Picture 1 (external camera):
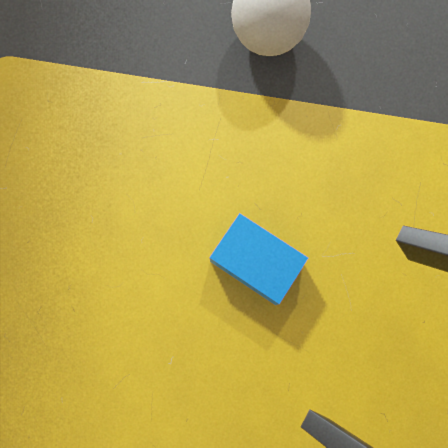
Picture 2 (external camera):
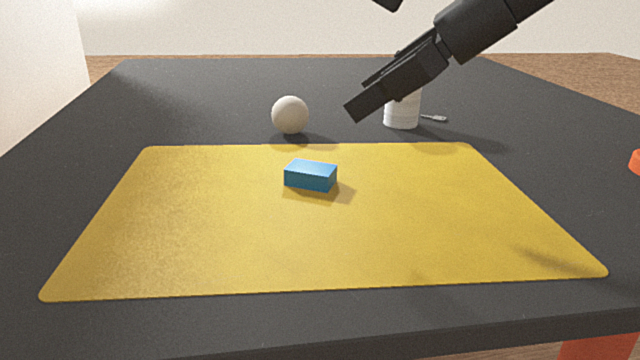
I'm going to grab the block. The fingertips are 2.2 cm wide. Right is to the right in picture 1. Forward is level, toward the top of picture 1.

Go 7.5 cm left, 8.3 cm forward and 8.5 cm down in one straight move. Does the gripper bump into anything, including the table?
No
